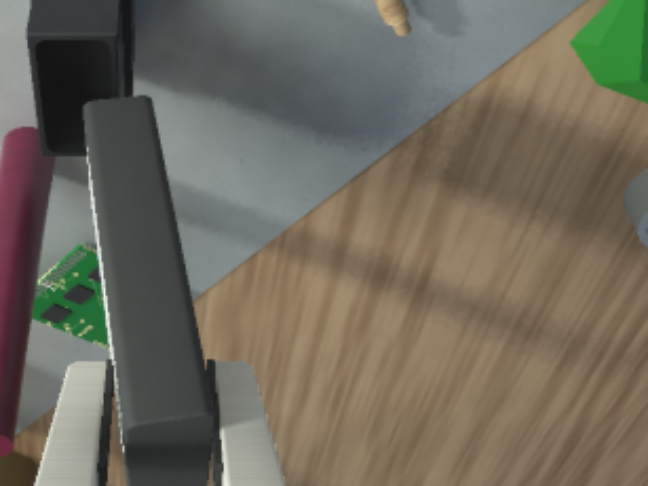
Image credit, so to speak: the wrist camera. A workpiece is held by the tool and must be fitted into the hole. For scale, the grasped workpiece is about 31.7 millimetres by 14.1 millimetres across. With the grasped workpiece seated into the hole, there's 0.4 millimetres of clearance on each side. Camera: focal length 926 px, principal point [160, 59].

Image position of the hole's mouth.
[76, 99]
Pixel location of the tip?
[119, 146]
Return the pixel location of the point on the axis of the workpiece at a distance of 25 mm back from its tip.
[135, 246]
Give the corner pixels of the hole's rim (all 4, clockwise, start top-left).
[33, 39], [109, 40], [115, 153], [47, 152]
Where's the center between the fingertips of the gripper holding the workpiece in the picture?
[160, 371]
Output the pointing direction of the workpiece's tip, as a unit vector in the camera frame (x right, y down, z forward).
[-0.15, -0.70, 0.69]
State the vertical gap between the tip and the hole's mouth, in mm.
4.2
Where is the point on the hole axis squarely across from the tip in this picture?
[75, 113]
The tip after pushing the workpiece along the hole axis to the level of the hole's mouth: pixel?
[120, 132]
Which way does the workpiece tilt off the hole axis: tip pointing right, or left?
Left
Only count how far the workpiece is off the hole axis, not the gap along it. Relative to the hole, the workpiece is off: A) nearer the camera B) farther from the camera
B
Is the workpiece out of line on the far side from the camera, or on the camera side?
On the far side from the camera, 9.0 mm.
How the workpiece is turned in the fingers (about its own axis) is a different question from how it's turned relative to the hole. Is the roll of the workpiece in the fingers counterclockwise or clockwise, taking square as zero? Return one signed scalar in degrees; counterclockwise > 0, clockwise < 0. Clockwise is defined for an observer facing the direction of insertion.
0
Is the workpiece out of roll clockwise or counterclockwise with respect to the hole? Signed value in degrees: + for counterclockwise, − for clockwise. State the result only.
0
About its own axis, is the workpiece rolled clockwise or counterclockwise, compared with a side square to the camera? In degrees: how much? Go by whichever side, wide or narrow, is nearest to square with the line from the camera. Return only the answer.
4° clockwise
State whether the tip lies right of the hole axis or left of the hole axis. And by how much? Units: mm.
9.7 mm right
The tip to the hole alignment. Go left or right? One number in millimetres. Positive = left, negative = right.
9.7
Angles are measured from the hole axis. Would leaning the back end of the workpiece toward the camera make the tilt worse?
No
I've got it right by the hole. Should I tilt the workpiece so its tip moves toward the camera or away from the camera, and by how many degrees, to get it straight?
Tip away from the camera, 3°
